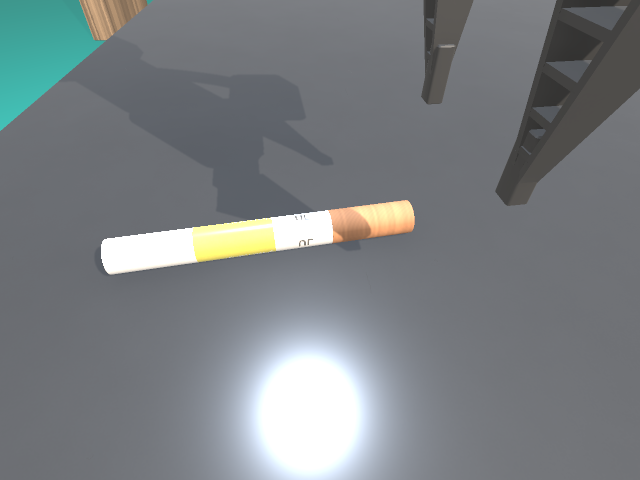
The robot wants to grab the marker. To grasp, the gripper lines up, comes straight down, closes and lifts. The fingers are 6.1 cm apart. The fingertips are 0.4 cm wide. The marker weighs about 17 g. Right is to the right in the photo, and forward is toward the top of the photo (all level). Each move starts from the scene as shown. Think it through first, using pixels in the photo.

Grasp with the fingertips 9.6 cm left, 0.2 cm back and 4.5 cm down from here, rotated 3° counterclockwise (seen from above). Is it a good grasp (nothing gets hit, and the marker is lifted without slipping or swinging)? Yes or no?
Open fingertips: (225, 190) and (229, 282)
Their height above the table: 1.4 cm
Way in: clear.
The fingers overlap it by 0.2 cm from their tips.
They meet a corner or a slope.
That's too steep for friction to hold.
Answer: No

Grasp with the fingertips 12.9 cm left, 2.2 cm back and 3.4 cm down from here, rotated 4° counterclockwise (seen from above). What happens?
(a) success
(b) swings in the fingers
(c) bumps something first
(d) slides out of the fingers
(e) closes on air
Open fingertips: (138, 196) and (119, 305)
Their height above the table: 2.5 cm
Way in: clear.
Between the pads: nothing. They close 0.9 cm short of it.
Answer: e

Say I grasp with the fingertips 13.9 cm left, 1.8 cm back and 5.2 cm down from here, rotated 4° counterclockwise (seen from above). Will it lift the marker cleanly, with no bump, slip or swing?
Open fingertips: (131, 219) and (112, 323)
Their height above the table: 0.8 cm
Way in: clear.
The fingers overlap it by 0.8 cm from their tips.
Width at the pads: 1.5 cm
Once gripped, the pads press on it head-on.
Weight: about 17 g
Center of mass: (267, 235), 6.4 cm horizontally from the middle of where it's gripped
The pads can hold that.
Answer: Yes

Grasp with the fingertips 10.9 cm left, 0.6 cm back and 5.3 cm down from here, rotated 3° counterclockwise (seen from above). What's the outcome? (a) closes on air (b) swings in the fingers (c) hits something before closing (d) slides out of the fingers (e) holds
Open fingertips: (200, 206) and (197, 301)
Their height above the table: 0.6 cm
Way in: clear.
The fingers overlap it by 1.0 cm from their tips.
Width at the pads: 1.5 cm
Once gripped, the pads press on it head-on.
Weight: about 17 g
Center of mass: (267, 235), 3.2 cm horizontally from the middle of where it's gripped
The pads can hold that.
Answer: e

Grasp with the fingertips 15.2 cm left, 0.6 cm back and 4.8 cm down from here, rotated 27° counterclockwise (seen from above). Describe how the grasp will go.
Open fingertips: (86, 204) and (122, 282)
Their height above the table: 1.1 cm
Way in: clear.
The fingers overlap it by 0.5 cm from their tips.
They meet a corner or a slope.
That's too steep for friction to hold.
Answer: It slips out as the fingers close.
